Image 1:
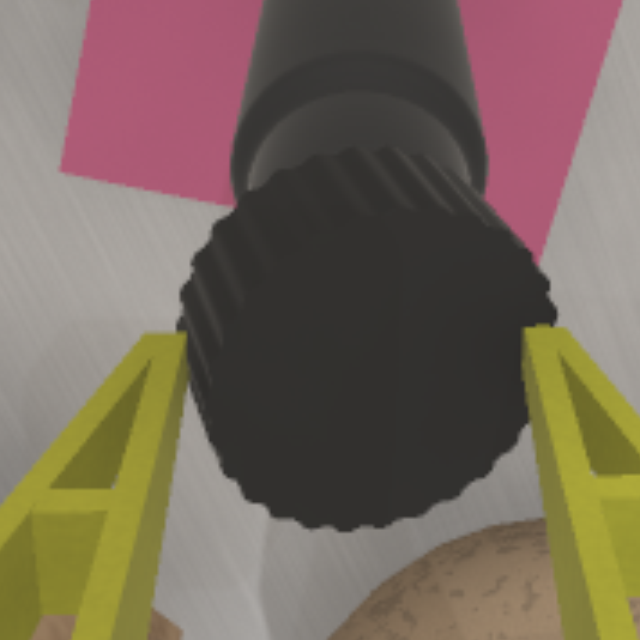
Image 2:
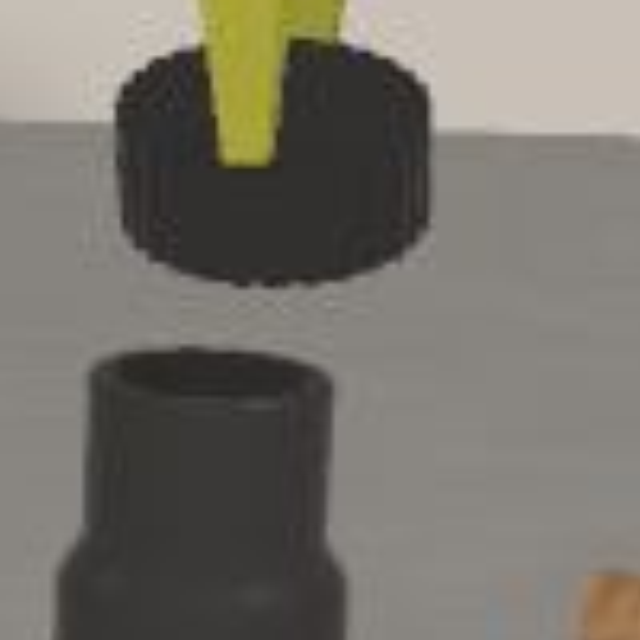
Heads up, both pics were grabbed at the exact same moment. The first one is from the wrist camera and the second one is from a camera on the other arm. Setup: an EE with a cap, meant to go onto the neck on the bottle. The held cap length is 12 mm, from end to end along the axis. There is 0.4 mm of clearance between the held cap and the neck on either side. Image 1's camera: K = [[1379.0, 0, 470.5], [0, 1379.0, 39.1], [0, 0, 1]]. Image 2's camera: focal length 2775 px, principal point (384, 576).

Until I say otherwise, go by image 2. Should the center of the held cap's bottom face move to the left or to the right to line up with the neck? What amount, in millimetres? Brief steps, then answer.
Leading end at (274, 212), neck at (211, 374)
Gap along the axis ≈ 16.8 mm
Pushed straight on, it lands at (267, 376)
Its miss has a component of 55.5 px to the right
Scale that way ≈ 9.89 px/mm
Offset = 55.5 / 9.89 = 5.6 mm
Answer: Left, 5.6 mm
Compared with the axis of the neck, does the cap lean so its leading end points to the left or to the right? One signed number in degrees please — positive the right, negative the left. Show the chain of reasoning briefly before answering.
Leading end at (274, 212)
10 mm back along its center line: (274, 120)
If it were straight, that would be at (279, 111)
The difference has a component of 5.6 px to the left
At about 10.22 px/mm, that's 5.6 / 10.22 = 0.5 mm
Its back end leans asin(0.5 / 10) = 3° that way, so its leading end points to the right
Answer: 3
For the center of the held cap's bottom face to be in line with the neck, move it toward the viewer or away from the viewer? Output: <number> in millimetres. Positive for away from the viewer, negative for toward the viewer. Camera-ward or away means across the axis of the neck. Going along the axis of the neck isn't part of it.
0.0
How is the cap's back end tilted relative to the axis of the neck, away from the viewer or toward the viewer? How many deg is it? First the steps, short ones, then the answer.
If it were straight, the cap would be seen about 80° from end-on
It's seen about 62° from end-on
Its back end leans 80 - 62 = 18° toward the viewer, so its leading end points away from the viewer
Answer: Toward, 18°
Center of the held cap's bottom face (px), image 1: (347, 302)
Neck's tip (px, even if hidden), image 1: (359, 264)
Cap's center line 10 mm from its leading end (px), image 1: (382, 361)
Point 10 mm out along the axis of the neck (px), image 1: (358, 315)
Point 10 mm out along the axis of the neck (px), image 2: (215, 276)
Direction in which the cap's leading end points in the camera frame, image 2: [-0.01, 0.82, 0.57]
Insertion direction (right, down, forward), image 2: [-0.06, 0.95, 0.30]
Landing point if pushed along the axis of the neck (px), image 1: (349, 216)
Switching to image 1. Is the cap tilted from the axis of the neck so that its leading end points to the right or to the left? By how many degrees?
Left, 18°
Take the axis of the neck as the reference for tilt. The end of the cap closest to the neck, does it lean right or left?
It leans left.
